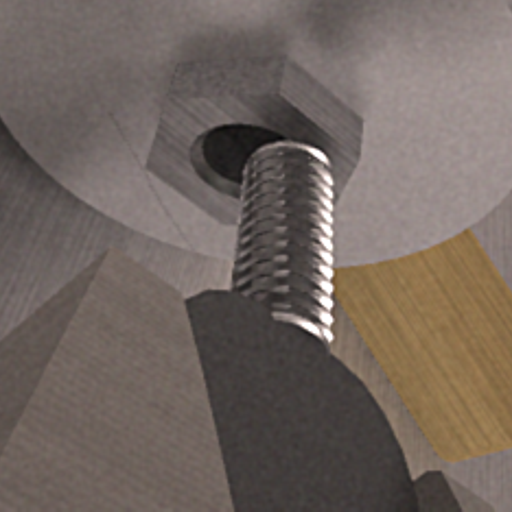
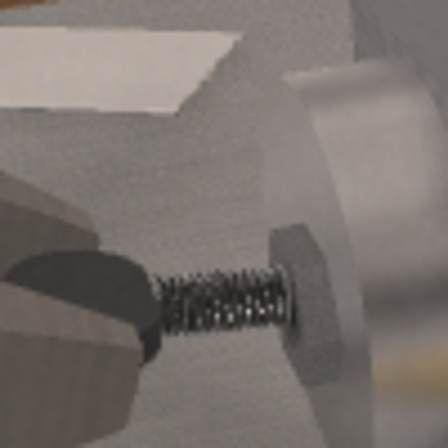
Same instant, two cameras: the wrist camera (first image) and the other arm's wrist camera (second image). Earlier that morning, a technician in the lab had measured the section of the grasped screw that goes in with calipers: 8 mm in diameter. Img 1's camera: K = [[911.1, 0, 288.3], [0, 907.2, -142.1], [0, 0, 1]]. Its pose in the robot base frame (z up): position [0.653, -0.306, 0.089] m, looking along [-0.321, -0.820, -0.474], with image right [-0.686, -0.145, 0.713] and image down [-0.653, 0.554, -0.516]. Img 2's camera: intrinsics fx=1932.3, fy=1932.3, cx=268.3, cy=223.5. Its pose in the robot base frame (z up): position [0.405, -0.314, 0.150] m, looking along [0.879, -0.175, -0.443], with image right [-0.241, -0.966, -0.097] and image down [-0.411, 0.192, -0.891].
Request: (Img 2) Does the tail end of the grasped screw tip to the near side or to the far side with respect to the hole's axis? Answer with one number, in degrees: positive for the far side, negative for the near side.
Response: -3
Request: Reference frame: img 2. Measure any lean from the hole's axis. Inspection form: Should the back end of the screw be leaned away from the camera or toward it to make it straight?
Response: The back end should be leaned 3° away from the camera.
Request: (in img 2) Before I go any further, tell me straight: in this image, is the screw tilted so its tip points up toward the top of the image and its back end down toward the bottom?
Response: No
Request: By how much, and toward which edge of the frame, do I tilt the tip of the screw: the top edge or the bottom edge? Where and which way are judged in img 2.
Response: 7° toward the top edge
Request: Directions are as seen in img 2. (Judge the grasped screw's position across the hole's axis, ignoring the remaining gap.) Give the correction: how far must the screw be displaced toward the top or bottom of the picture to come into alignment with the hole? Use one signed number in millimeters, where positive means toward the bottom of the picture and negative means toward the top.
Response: +1.6 mm
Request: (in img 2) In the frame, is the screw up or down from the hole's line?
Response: It's up from the line in the frame.
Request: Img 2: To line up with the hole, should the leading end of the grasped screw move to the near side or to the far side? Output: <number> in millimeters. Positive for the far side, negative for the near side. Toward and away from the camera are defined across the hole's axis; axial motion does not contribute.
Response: 3.4
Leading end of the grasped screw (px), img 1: (289, 170)
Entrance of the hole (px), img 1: (248, 164)
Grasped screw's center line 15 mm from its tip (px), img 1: (278, 329)
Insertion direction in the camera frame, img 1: [0.14, -0.55, 0.82]
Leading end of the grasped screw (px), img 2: (284, 295)
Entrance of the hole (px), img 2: (286, 308)
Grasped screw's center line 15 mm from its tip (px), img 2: (164, 305)
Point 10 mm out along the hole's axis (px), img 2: (208, 324)
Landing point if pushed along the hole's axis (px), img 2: (289, 295)
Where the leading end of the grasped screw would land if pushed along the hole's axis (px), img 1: (290, 165)
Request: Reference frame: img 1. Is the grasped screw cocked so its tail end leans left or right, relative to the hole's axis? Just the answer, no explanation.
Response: Right
